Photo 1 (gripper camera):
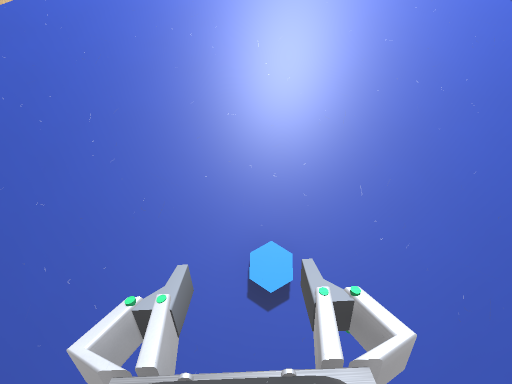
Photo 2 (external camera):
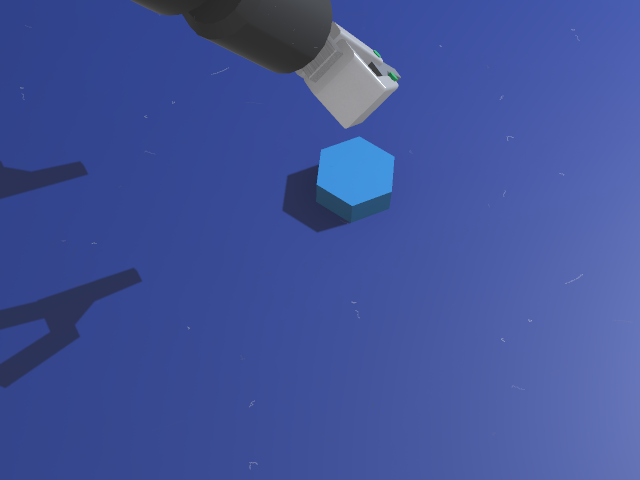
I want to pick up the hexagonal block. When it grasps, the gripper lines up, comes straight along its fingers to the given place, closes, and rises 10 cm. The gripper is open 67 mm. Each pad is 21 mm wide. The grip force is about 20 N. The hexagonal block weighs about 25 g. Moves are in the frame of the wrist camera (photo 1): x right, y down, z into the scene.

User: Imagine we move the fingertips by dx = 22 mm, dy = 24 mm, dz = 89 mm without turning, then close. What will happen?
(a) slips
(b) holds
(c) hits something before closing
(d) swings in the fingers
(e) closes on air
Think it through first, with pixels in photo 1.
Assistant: Open fingertips: [238, 267] and [304, 264]
Their height above the table: 14 mm
Way in: clear.
The fingers overlap it by 13 mm from their tips.
Width at the pads: 43 mm
Once gripped, the pads press on it head-on.
Weight: about 25 g
Center of mass: [270, 265]
The pads can hold that.
Answer: b

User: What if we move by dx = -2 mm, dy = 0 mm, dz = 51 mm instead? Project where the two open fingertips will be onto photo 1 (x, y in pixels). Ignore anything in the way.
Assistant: [206, 254] and [286, 250]

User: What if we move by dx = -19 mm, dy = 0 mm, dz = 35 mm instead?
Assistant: [180, 260] and [267, 256]

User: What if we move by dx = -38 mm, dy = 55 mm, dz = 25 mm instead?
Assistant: [148, 340] and [241, 336]

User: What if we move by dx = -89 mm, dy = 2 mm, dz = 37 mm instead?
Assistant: [89, 262] and [175, 258]
